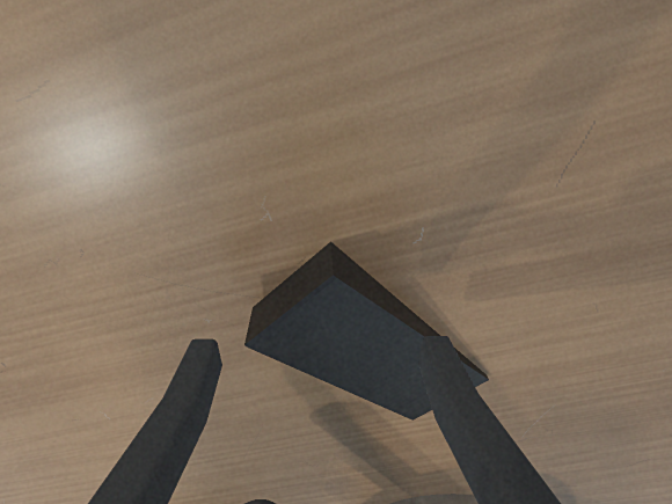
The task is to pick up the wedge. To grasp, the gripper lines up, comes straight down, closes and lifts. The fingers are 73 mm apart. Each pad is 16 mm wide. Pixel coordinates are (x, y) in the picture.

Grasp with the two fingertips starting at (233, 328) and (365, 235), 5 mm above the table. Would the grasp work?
Yes
